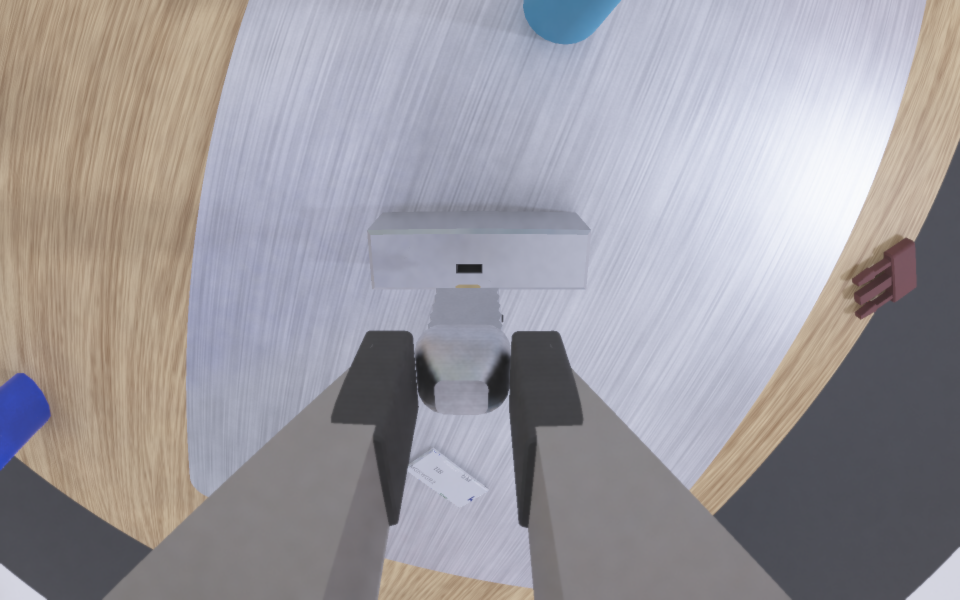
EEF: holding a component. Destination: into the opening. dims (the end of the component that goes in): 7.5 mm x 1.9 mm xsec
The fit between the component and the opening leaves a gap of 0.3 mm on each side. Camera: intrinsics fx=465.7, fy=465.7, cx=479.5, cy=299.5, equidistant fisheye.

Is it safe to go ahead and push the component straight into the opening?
Yes. It's lined up and straight, so push it straight in.

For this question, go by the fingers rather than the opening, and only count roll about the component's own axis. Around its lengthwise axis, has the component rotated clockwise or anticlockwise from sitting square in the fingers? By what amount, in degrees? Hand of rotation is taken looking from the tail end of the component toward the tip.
0°

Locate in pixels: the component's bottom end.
(468, 287)

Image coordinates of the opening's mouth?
(469, 268)

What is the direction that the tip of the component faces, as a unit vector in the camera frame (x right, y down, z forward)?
[0.00, -0.40, 0.92]

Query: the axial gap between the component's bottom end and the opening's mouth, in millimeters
16.6 mm

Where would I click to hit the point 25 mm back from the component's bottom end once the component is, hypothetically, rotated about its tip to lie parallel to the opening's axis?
(465, 323)
